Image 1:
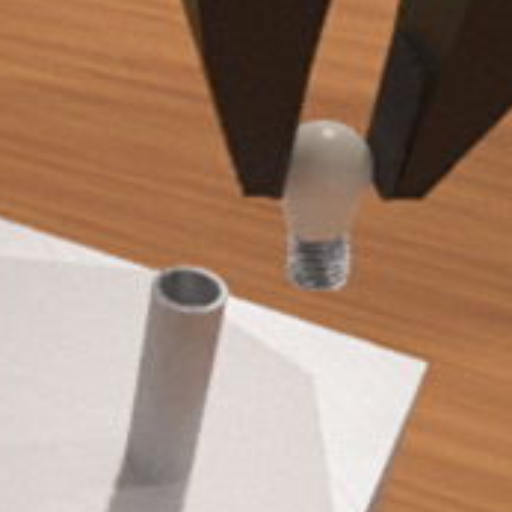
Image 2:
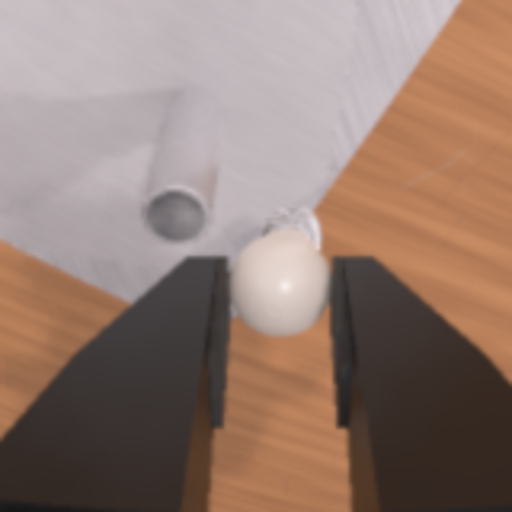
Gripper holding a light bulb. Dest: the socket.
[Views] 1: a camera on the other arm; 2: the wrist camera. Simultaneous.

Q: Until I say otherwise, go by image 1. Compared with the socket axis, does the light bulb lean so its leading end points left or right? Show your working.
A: Leading end at [316, 278]
30 mm back along its center line: [322, 144]
If it were straight, that would be at [347, 155]
The difference has a component of 26.8 px left
At about 5.44 px/mm, that's 26.8 / 5.44 = 4.9 mm
Its tail end leans asin(4.9 / 30) = 9° that way, so its leading end points right
=> right

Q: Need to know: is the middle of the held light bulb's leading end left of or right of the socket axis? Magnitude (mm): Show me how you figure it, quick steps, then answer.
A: Leading end at [316, 278], socket at [190, 288]
Gap along the axis ≈ 3.5 mm
Pushed straight in, it lands at [313, 292]
Its miss has a component of 121.6 px right
Scale that way ≈ 5.05 px/mm
Offset = 121.6 / 5.05 = 24.1 mm
=> right, 24.1 mm

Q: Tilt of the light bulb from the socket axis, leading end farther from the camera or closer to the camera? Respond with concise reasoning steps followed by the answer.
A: If it were straight, the light bulb would be seen about 54° from end-on
It's seen about 61° from end-on
Its tail end leans 61 - 54 = 7° farther from the camera, so its leading end points closer to the camera
=> closer

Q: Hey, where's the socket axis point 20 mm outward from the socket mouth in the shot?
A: [204, 209]

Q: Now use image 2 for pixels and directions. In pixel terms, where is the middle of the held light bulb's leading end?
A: [293, 230]

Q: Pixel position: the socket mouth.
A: [176, 217]

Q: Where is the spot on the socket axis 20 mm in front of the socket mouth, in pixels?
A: [166, 273]

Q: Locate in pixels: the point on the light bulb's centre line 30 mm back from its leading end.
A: [276, 299]

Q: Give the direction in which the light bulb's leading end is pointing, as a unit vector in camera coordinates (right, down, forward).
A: [0.12, -0.22, 0.97]

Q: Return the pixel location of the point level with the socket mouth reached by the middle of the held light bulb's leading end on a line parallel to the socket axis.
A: [293, 220]

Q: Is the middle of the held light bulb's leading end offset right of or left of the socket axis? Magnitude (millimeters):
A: right, 25.1 mm

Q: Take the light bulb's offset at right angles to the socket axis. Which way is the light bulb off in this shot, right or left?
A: It's off to the right.

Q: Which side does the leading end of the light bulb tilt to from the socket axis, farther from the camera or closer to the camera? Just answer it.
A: farther

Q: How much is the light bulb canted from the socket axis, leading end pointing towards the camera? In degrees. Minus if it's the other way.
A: -9
